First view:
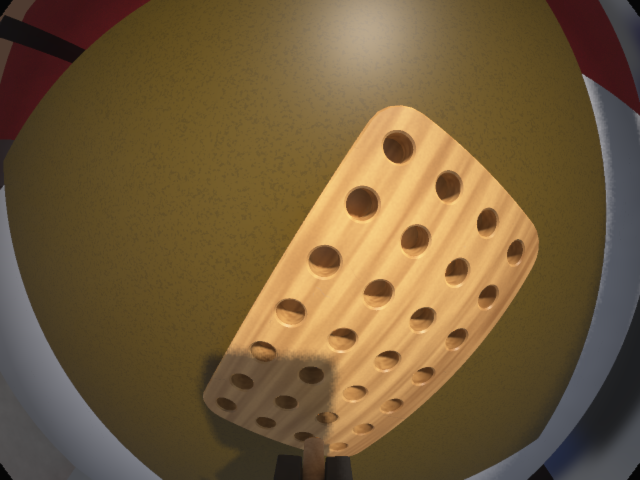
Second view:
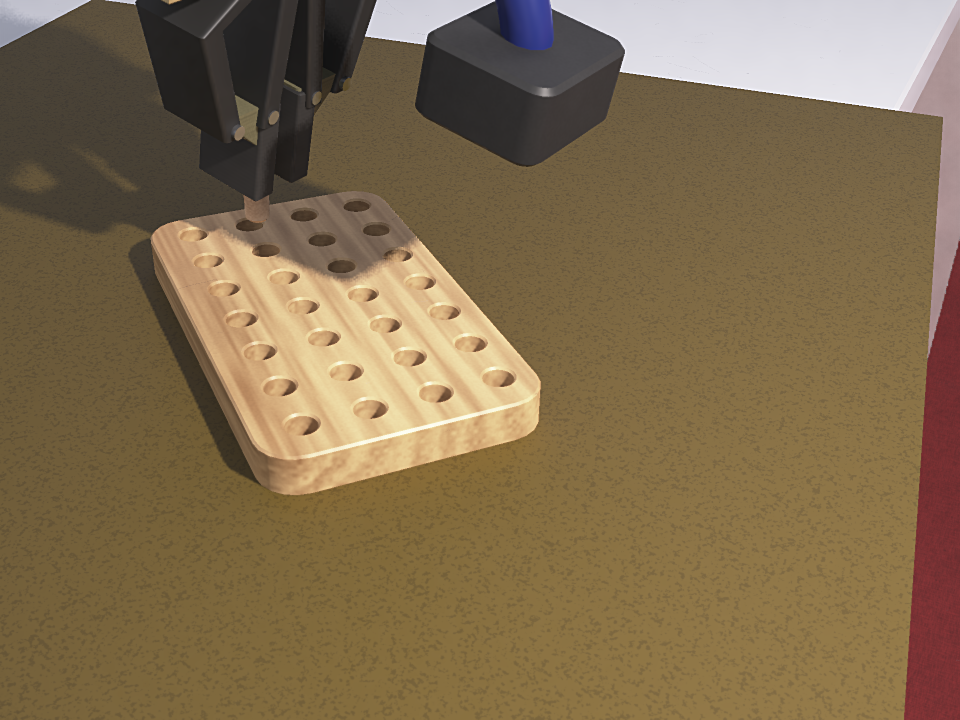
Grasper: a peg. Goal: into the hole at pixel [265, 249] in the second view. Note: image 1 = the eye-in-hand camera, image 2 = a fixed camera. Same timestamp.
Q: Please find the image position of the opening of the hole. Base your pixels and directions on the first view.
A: [327, 418]
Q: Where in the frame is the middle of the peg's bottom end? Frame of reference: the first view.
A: [314, 440]
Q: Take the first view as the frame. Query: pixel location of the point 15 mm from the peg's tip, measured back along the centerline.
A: [313, 468]
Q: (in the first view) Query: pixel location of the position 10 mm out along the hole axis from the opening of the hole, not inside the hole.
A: [327, 437]
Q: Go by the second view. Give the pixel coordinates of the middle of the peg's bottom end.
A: [258, 218]
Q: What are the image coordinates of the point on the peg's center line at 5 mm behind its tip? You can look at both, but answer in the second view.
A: [257, 205]
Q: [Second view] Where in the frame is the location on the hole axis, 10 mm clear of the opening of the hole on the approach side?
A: [263, 222]
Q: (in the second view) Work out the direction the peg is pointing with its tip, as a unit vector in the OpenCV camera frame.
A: [-0.02, 0.83, 0.55]
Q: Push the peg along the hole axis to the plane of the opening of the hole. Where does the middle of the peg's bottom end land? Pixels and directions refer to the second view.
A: [259, 236]
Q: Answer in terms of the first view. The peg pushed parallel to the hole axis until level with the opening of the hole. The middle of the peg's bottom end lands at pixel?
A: [314, 428]
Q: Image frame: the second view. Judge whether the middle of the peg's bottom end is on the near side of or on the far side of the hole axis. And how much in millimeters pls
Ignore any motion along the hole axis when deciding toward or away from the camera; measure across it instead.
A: far side, 9.2 mm
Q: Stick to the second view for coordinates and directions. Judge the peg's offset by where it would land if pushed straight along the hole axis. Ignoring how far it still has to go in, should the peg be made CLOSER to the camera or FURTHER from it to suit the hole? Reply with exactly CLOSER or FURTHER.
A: CLOSER
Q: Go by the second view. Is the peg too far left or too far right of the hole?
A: left
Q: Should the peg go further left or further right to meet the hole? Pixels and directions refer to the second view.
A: right
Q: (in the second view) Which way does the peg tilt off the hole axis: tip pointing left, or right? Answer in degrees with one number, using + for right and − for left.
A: 0
